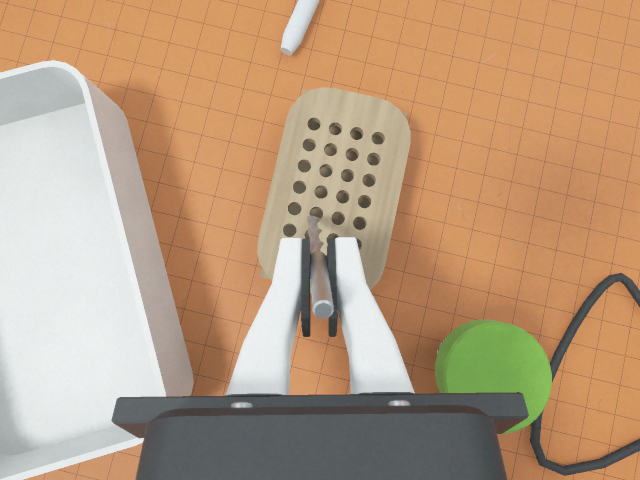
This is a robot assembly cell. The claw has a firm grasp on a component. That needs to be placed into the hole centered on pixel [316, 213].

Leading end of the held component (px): [313, 218]
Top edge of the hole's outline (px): [316, 206]
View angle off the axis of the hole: 9°
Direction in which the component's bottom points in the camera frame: [-0.05, -0.36, 0.93]
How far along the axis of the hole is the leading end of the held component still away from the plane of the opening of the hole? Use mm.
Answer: Can't tell exactly when looking along the axis: about 0 to 12 mm. A side view would help.
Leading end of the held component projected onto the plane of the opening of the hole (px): [313, 221]
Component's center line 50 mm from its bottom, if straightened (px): [313, 195]
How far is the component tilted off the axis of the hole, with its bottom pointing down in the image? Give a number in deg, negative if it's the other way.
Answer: -26
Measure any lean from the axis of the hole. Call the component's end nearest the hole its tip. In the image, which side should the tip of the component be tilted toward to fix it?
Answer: Right
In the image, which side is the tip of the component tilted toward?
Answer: Left
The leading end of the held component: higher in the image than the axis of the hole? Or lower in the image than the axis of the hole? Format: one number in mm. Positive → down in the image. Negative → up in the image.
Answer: +3.4
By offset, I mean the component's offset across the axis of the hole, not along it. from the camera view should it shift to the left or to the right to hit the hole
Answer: to the right
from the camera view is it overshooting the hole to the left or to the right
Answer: to the left
